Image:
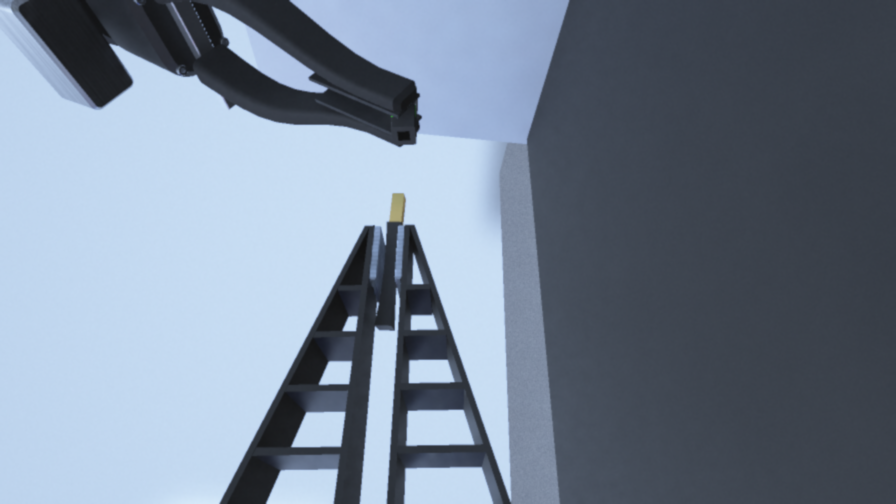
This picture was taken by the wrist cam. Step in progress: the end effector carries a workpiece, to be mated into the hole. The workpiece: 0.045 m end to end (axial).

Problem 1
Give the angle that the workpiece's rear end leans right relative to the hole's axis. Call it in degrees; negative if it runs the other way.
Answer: -2
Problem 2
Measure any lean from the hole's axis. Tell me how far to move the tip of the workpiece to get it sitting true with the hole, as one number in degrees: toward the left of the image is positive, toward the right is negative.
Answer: 2°
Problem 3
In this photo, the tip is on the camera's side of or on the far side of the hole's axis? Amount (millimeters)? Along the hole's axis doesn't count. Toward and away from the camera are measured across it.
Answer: 1 mm to the far side
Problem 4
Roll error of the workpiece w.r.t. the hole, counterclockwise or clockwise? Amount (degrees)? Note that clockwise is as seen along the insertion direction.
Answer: Unclear from this view: probably between 10 degrees clockwise and 19 degrees counterclockwise. I'd look again from closer, or from another side.
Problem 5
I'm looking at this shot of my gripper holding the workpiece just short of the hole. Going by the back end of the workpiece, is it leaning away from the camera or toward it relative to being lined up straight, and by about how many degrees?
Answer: Away from the camera, 10°
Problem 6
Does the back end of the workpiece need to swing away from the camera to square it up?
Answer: No
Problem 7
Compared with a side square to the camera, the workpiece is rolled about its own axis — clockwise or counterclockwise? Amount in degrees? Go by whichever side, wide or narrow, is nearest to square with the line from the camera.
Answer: Can't tell exactly from this view: somewhere between 8 degrees clockwise and 21 degrees counterclockwise. I'd look again from closer, or from another side.
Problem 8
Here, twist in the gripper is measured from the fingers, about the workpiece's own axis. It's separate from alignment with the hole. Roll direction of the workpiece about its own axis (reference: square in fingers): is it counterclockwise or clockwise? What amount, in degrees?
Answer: Hard to tell from this view: probably between 19 degrees clockwise and 10 degrees counterclockwise. I'd look again from closer, or from another side.
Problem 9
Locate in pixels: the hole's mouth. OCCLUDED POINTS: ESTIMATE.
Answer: (403,136)
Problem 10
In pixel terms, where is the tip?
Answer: (399,196)
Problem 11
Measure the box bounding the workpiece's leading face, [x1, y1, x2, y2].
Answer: [392, 192, 406, 199]
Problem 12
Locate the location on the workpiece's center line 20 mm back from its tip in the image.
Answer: (393,250)
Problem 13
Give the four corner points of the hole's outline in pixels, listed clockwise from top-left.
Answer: (397,131), (409,131), (410,140), (398,140)
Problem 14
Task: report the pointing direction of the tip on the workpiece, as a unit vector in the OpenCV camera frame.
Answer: [0.05, -0.92, 0.39]
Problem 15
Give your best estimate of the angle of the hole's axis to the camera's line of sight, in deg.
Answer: 43
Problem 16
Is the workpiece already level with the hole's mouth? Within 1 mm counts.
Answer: No
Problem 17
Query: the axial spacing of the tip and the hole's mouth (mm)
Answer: 28
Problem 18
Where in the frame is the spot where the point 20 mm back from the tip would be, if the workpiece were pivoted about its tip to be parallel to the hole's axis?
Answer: (396,245)
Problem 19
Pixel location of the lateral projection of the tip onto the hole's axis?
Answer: (400,193)
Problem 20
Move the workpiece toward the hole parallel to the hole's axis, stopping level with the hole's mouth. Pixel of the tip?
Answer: (402,138)
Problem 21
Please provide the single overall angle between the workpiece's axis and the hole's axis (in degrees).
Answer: 10
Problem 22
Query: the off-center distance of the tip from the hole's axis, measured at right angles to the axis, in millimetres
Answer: 1
